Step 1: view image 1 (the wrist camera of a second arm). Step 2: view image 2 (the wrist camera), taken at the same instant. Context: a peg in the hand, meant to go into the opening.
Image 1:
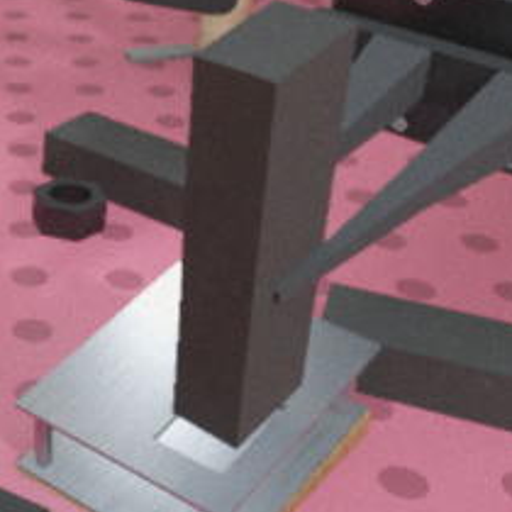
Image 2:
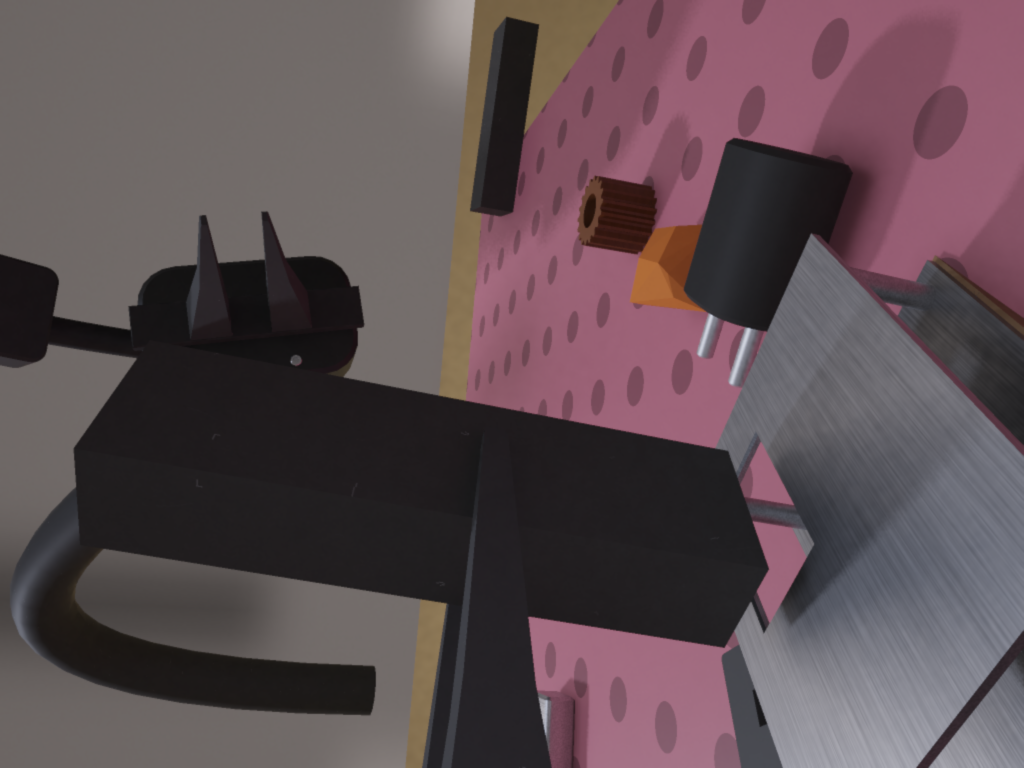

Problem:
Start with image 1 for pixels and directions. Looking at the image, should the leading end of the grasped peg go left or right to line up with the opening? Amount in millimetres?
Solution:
left, 4 mm
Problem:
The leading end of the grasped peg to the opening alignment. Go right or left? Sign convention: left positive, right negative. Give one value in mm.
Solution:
4
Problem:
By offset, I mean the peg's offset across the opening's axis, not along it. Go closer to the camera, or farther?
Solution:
Closer.
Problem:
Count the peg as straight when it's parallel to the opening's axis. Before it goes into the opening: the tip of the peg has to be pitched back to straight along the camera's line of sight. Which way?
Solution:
Toward the lens
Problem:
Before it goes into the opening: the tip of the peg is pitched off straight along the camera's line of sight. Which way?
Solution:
Away from the lens
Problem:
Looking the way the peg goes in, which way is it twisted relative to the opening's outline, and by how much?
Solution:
Clockwise, 3°
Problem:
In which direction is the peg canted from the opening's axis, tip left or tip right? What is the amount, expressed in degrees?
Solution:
right, 1 deg
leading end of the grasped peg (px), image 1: (237,399)
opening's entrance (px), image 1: (220,422)
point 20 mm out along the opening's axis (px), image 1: (226,366)
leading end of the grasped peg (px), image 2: (726,544)
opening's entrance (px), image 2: (759,527)
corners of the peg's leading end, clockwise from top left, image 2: (728,450), (769,569), (724,648), (692,525)
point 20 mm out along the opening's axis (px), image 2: (657,510)
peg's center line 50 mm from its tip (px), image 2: (454,496)
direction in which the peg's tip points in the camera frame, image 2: [0.97, 0.19, 0.13]
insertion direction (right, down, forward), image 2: [0.97, 0.18, 0.16]
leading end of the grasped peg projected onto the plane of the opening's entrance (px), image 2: (761,550)
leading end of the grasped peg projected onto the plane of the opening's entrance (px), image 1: (235,417)
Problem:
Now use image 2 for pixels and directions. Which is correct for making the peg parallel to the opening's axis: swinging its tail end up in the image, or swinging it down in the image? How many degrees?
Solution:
down, 1 deg
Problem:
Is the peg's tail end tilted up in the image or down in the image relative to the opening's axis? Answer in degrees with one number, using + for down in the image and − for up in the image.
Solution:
-1
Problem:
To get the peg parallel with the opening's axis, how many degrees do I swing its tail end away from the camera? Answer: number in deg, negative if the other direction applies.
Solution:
-2
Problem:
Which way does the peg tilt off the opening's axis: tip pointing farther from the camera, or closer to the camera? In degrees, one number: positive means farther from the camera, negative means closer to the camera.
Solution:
-2
